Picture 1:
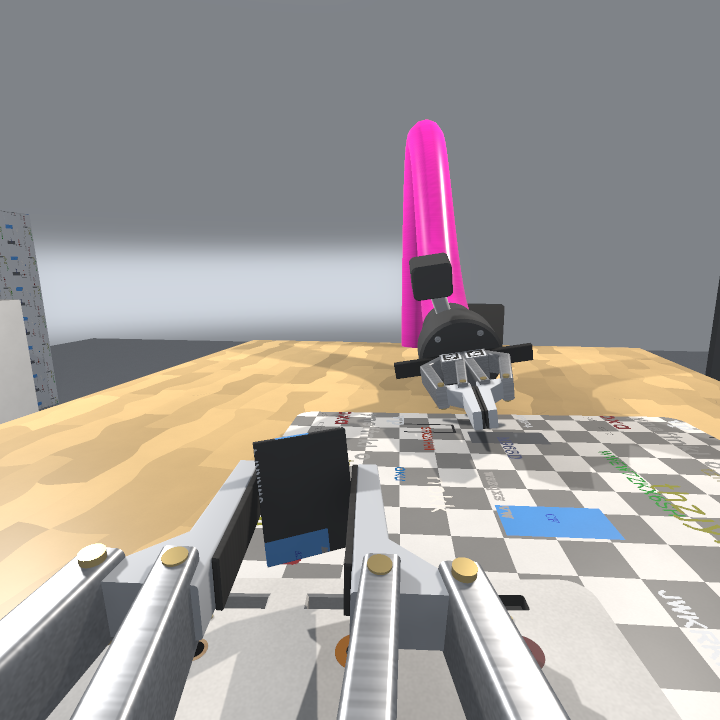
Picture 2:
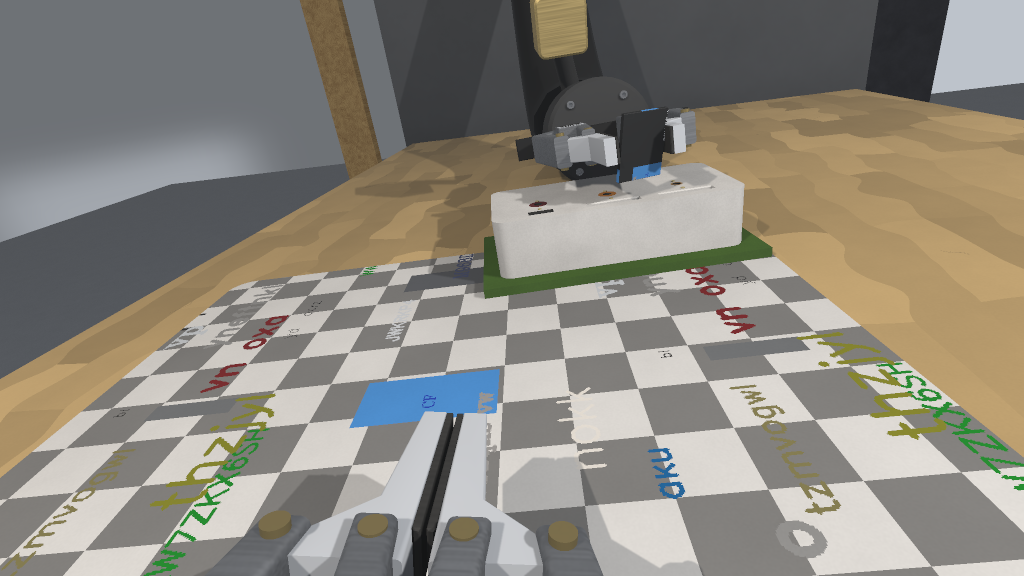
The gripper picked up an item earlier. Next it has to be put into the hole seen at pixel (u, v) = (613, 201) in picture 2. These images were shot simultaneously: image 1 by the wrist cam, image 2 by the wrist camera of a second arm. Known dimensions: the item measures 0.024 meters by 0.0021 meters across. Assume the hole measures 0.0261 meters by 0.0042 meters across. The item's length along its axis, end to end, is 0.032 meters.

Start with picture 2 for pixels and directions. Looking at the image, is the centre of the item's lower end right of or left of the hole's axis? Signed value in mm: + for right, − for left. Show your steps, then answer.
Bottom at (638, 178), hole at (613, 201)
Gap along the axis ≈ 10.7 mm
Pushed straight in, it lands at (639, 199)
Its miss has a component of 25.6 px right
Scale that way ≈ 2.06 px/mm
Offset = 25.6 / 2.06 = 12.4 mm
Answer: 12.4

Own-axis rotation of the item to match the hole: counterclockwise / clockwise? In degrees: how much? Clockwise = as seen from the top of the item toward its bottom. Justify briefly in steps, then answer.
Across its bottom, its midline runs from (617, 182) to (658, 174)
Matched to the hole, that would run from (613, 179) to (662, 177)
So it's rolled about 20° counterclockwise
Answer: clockwise, 20°

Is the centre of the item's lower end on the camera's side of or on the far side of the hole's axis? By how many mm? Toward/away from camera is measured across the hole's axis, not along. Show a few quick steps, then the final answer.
Picture 2: bottom at (638, 178), hole at (613, 201)
Picture 1: bottom at (313, 554), hole at (358, 601)
Let g be the gap along the axis, d the offset away from picture 2's camera, and s the offset to the right in picture 2
s ≈ 12.4 mm
In picture 2 it looks 9.9 mm out along the axis: 0.96 g + 0.28 d - 0.01 s = 9.9
In picture 1 it looks 11.1 mm out along the axis: 0.76 g - 0.63 d + 0.18 s = 11.1
Solving: g = 10.8 mm, d = -1.1 mm
Answer: camera's side, 1.1 mm

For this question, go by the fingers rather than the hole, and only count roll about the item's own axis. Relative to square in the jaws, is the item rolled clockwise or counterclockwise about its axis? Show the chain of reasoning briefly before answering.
Across its bottom, its midline runs from (617, 182) to (658, 174)
Square in the fingers, that would run from (613, 179) to (662, 176)
So it's rolled about 19° counterclockwise
Answer: counterclockwise

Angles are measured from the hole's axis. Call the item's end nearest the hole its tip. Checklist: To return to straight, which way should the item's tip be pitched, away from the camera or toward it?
The tip should be pitched 7° toward the camera.

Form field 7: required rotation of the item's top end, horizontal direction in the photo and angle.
Left, 7°

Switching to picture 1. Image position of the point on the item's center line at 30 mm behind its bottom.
(300, 442)

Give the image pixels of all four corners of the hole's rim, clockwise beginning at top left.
(308, 595), (408, 595), (409, 608), (306, 607)

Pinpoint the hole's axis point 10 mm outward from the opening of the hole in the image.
(357, 567)

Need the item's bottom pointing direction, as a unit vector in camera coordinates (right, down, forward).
[0.10, 0.99, 0.05]

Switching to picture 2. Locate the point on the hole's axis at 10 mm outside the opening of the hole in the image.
(612, 181)

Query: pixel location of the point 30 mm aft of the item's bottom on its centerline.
(644, 114)

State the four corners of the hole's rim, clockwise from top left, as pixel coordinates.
(587, 204), (638, 196), (640, 198), (588, 206)

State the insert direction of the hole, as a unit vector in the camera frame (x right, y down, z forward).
[0.14, 0.89, 0.43]

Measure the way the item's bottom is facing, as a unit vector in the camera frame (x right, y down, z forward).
[0.03, 0.83, 0.55]

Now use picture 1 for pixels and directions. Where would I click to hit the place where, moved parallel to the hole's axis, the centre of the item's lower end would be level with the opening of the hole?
(314, 589)

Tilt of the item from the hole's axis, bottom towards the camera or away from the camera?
towards

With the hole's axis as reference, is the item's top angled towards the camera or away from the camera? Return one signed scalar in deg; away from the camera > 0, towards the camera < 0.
9
